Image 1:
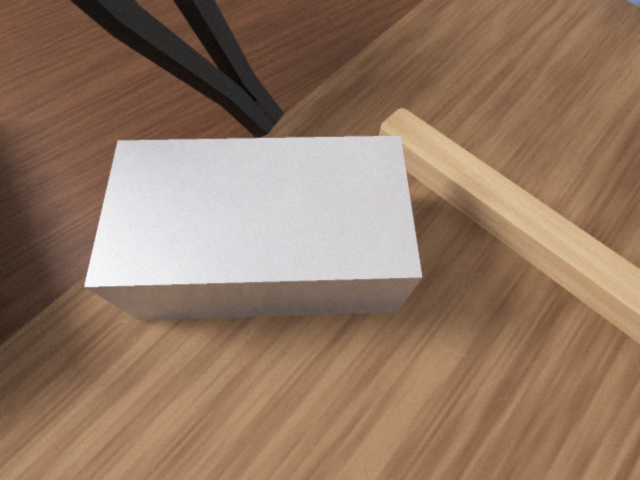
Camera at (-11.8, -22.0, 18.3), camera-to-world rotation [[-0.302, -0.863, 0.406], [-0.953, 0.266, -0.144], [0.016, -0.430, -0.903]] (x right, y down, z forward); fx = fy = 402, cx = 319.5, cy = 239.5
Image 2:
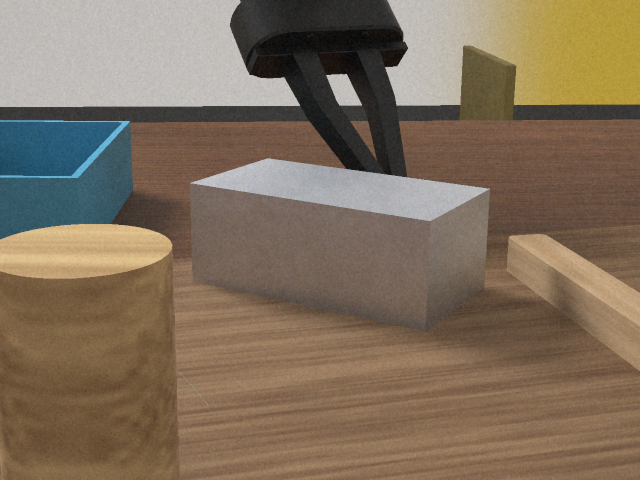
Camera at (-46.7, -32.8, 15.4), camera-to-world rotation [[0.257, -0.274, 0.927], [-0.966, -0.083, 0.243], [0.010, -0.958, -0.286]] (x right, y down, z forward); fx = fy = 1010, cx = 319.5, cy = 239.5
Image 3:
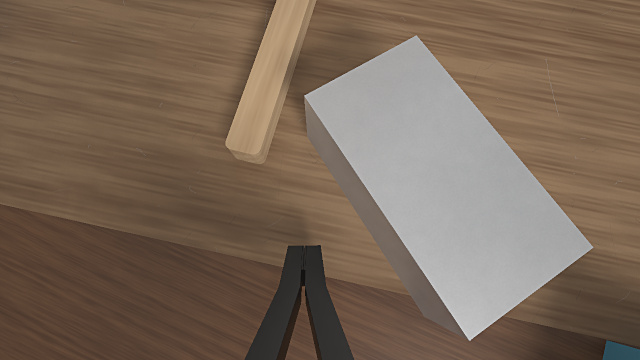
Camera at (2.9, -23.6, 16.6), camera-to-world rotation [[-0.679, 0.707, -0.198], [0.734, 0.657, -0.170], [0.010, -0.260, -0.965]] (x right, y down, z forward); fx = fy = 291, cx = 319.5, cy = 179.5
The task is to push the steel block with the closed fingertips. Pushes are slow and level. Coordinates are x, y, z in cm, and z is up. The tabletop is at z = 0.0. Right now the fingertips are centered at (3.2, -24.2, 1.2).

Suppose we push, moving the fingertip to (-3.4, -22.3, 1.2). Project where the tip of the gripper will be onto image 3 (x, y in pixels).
(413, 186)

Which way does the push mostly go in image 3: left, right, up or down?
right

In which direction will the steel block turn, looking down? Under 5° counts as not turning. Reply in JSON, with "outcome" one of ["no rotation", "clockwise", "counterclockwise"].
{"outcome": "no rotation"}

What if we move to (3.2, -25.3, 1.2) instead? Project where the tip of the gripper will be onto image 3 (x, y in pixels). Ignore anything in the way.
(290, 239)
